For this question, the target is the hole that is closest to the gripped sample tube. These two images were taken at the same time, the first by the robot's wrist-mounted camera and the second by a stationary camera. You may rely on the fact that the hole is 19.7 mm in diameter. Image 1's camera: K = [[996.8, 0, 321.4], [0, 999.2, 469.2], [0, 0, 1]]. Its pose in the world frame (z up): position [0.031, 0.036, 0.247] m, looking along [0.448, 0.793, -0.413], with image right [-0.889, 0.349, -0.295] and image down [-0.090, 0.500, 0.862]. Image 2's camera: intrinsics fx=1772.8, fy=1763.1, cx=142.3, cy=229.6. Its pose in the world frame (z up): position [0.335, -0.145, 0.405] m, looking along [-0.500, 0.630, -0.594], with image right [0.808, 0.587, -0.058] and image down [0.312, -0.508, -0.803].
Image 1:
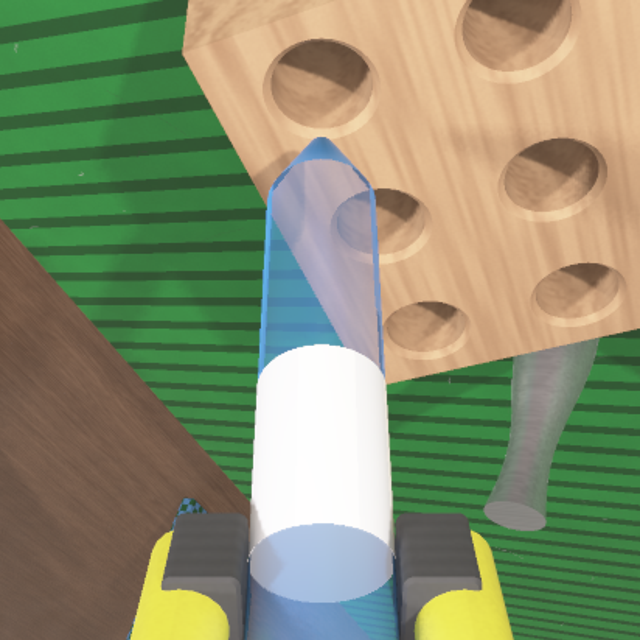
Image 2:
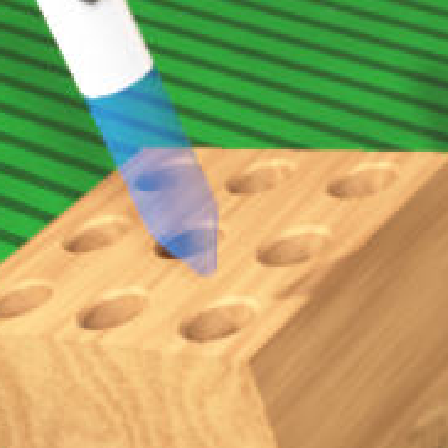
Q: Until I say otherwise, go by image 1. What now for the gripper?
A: Swing the gripped sample tube's rear end 5.7° away from the camera, pivoting on its tip. Shift the gripped sample tube 1.6 mm toward the camera. Then push it straight in.

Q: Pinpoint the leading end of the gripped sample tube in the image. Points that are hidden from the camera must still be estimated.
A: [321, 147]

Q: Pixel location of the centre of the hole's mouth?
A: [321, 91]

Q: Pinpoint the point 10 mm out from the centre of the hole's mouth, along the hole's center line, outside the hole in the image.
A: [321, 126]

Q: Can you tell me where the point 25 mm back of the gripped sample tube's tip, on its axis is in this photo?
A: [321, 235]

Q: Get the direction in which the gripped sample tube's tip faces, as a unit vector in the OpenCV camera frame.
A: [0.00, -0.79, 0.61]

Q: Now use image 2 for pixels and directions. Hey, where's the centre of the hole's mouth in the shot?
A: [218, 318]

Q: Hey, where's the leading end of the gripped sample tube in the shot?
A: [208, 271]

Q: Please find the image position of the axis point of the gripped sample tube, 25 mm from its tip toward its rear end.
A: [171, 193]

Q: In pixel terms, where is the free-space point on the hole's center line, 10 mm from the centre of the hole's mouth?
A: [207, 286]

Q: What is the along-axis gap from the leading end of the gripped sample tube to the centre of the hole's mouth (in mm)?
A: 14.1

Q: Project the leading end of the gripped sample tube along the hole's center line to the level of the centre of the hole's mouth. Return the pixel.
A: [223, 315]

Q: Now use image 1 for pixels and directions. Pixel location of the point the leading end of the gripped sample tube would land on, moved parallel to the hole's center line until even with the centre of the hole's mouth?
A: [321, 98]
